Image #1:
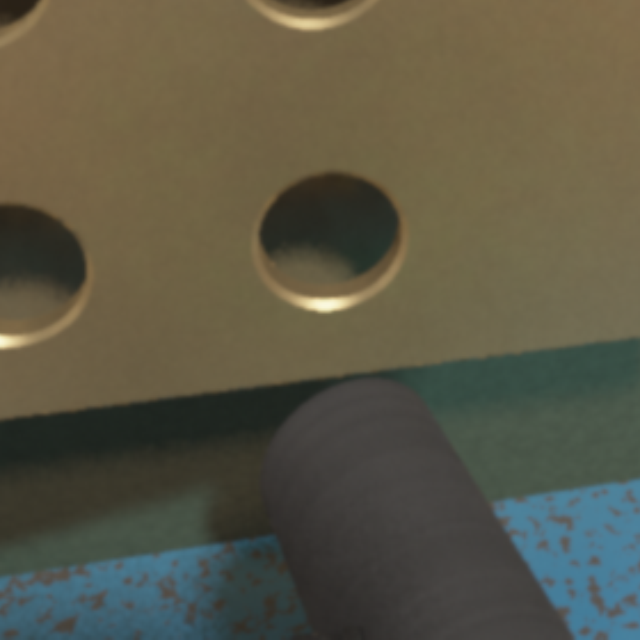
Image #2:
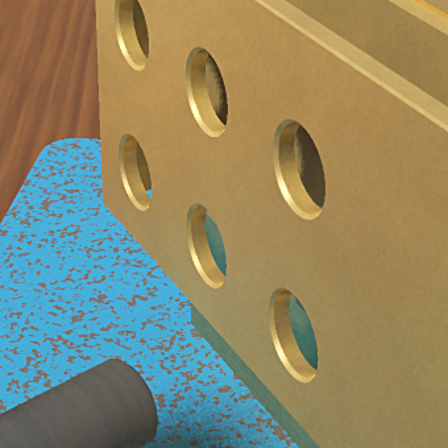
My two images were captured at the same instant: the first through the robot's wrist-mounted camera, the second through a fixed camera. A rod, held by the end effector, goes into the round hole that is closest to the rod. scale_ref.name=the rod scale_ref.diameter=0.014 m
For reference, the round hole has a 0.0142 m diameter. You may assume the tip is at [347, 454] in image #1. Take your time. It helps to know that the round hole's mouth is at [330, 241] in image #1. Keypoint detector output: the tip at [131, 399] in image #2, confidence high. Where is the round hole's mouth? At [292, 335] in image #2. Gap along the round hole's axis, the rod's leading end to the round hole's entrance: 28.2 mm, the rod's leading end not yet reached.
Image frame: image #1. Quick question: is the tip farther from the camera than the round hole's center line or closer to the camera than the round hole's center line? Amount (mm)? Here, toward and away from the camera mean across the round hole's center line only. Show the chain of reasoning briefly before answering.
Image #1: tip at [347, 454], round hole at [330, 241]
Image #2: tip at [131, 399], round hole at [292, 335]
Let g be the gap along the axis, d the offset away from image #1's camera, and s the offset to the right in image #1
s ≈ -0.3 mm
In image #1 it looks 16.2 mm out along the axis: 0.5 g + 0.87 d = 16.2
In image #2 it looks 26.2 mm out along the axis: 0.9 g + 0.27 d - 0.33 s = 26.2
Solving: g = 28.3 mm, d = 2.4 mm
So: 2.4 mm farther

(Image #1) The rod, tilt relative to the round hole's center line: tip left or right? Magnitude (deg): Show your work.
Tip at [347, 454]
10 mm back along its center line: [391, 541]
If it were straight, that would be at [356, 551]
The difference has a component of 36.2 px right
At about 14.64 px/mm, that's 36.2 / 14.64 = 2.5 mm
Its rear end leans asin(2.5 / 10) = 14° that way, so its tip points left
So: 14 degrees left
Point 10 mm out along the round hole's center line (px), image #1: [336, 296]
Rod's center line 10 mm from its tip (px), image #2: [78, 428]
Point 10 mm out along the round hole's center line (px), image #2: [237, 352]
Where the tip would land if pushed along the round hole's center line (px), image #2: [291, 347]
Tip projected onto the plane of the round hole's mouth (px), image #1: [330, 263]

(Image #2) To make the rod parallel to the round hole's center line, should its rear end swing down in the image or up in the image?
Up

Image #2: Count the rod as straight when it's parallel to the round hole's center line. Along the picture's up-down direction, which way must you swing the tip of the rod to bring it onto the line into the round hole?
Downward
